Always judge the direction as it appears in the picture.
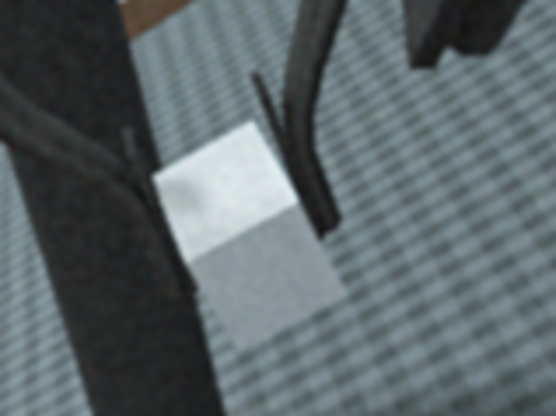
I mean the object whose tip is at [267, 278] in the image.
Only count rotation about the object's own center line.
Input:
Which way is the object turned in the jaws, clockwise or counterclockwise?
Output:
counterclockwise
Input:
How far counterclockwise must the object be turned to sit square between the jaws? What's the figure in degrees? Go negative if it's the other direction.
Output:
-5
